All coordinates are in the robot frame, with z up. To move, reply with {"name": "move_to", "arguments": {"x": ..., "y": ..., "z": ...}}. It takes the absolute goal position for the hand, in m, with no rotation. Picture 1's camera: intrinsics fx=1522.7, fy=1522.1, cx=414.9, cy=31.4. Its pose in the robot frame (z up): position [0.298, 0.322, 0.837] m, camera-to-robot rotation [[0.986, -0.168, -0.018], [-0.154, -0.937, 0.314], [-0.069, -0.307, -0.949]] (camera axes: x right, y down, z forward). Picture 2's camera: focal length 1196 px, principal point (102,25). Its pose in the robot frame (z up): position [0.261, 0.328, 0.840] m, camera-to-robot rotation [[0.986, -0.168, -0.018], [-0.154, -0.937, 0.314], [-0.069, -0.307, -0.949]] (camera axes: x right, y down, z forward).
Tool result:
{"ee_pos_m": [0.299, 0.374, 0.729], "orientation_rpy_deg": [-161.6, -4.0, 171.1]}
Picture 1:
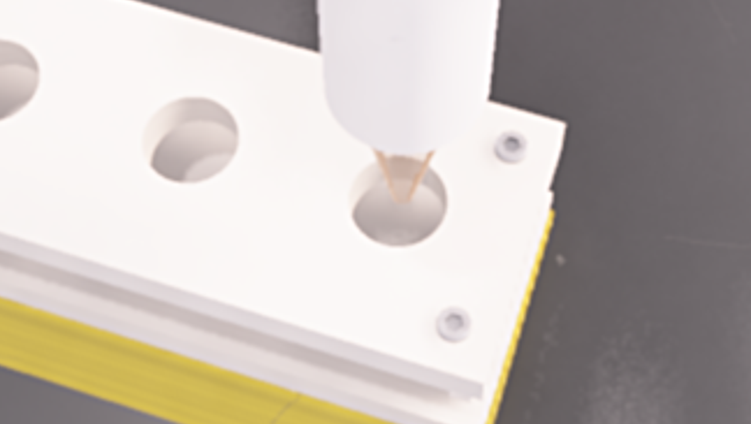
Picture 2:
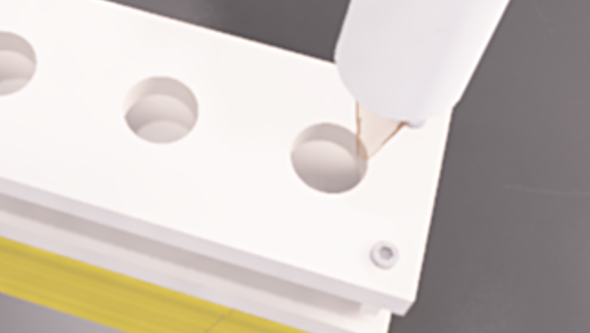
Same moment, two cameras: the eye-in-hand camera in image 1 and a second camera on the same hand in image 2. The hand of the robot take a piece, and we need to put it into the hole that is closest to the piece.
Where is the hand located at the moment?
[0.299, 0.374, 0.729]

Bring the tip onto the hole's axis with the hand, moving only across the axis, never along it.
{"name": "move_to", "arguments": {"x": 0.299, "y": 0.382, "z": 0.727}}
